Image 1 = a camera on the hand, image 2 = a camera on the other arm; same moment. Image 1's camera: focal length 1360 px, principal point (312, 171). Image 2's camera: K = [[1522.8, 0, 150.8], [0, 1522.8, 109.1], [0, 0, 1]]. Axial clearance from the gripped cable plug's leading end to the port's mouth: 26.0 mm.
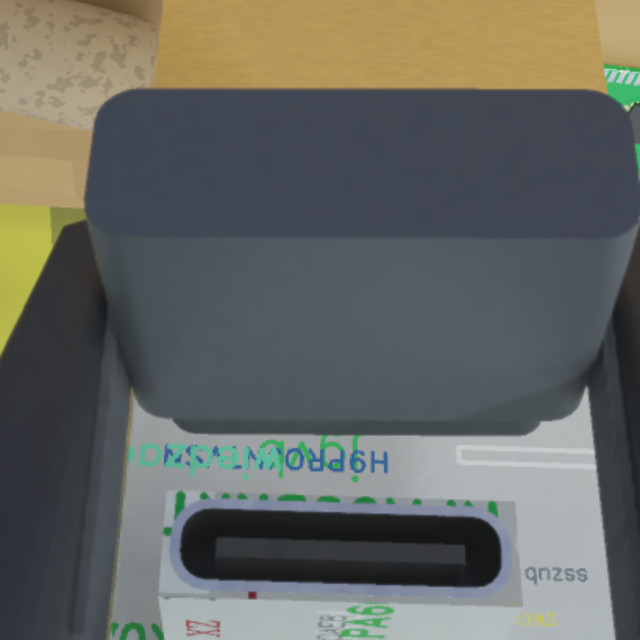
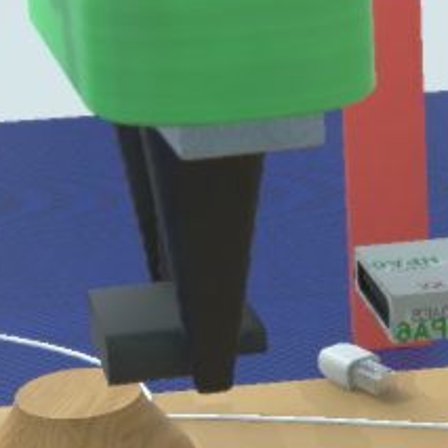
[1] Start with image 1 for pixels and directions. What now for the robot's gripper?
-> Tilt the gripped cable plug's back end 4° right, pivoting on its leading end. Shift the gripped cable plug 1 mm right and 2 mm towards the camera. Then push it straight in.
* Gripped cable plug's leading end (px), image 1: (356, 400)
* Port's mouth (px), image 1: (341, 547)
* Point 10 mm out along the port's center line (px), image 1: (348, 508)
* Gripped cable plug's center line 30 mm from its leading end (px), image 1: (361, 184)
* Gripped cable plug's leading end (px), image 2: (251, 317)
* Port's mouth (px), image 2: (372, 293)
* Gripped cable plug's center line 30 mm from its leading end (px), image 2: (109, 335)
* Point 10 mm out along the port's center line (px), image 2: (325, 297)
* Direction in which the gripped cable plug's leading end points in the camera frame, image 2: [0.99, -0.10, 0.14]
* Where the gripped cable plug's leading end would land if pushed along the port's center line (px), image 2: (373, 305)
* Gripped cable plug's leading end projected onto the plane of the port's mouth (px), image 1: (335, 520)
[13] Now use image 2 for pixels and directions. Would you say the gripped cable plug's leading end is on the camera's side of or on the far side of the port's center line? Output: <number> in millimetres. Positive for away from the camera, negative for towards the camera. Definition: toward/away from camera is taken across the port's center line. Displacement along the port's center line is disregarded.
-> 0
